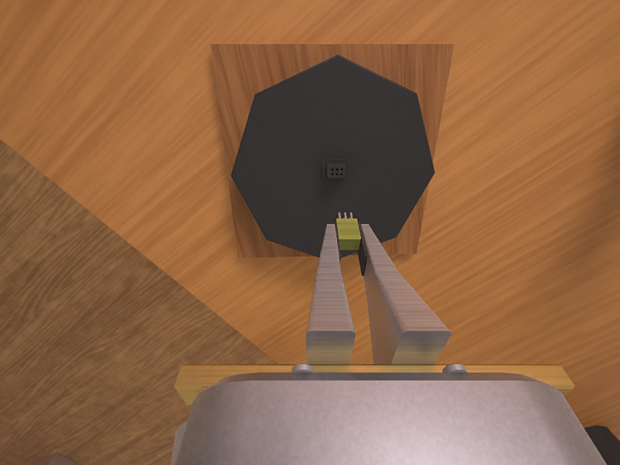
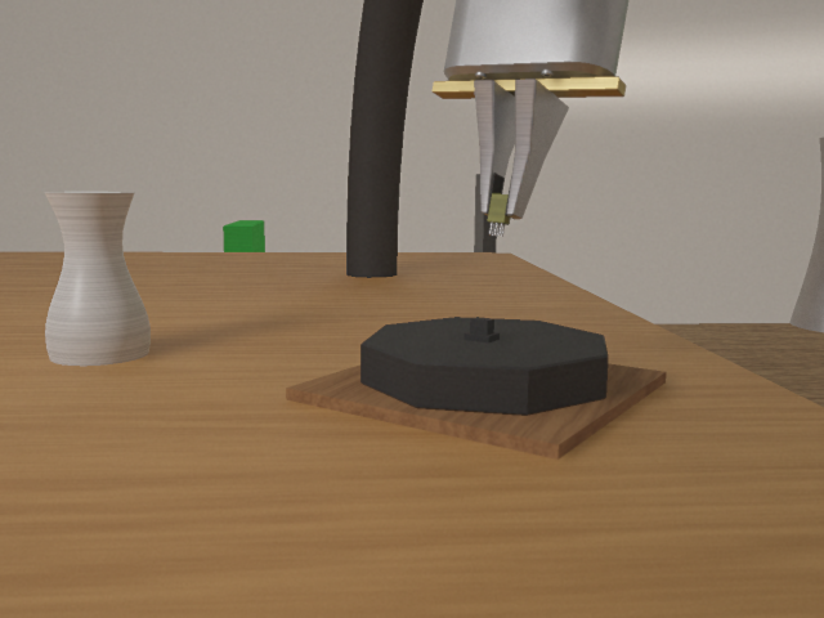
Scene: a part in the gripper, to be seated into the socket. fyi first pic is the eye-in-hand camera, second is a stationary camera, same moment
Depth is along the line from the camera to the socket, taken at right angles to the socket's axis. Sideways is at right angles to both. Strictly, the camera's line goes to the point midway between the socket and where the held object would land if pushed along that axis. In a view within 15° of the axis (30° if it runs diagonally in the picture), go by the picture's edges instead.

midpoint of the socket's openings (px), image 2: x=482, y=318
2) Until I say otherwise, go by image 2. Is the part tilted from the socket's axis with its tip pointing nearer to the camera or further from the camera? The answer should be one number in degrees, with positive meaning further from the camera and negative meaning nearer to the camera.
-11
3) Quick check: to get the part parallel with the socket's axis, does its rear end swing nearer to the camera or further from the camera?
nearer
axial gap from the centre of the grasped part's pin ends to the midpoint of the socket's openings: 38.4 mm
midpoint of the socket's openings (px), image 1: x=337, y=172
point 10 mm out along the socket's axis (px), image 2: x=482, y=297
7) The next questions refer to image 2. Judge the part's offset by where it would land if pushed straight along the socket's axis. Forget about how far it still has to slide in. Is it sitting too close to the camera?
No
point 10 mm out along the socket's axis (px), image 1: x=339, y=176
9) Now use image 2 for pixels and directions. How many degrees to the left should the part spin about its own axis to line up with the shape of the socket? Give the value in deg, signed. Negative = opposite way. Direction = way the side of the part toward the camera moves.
0
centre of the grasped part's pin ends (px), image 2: x=496, y=235
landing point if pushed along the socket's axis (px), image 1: x=334, y=189
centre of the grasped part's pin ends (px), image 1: x=344, y=215
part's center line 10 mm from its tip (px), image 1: x=347, y=229
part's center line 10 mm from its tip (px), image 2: x=499, y=214
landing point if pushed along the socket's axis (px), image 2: x=493, y=316
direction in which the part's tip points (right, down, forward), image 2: [-0.17, 0.99, 0.00]
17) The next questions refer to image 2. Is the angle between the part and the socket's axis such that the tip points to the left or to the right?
left
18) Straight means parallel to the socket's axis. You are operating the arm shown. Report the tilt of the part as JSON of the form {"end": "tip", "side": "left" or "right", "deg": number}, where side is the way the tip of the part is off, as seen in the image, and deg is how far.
{"end": "tip", "side": "left", "deg": 8}
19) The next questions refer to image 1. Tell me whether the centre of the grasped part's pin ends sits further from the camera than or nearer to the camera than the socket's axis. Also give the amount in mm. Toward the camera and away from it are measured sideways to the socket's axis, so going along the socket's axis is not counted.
8.4 mm further
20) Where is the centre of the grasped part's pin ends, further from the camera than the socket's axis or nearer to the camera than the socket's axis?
further
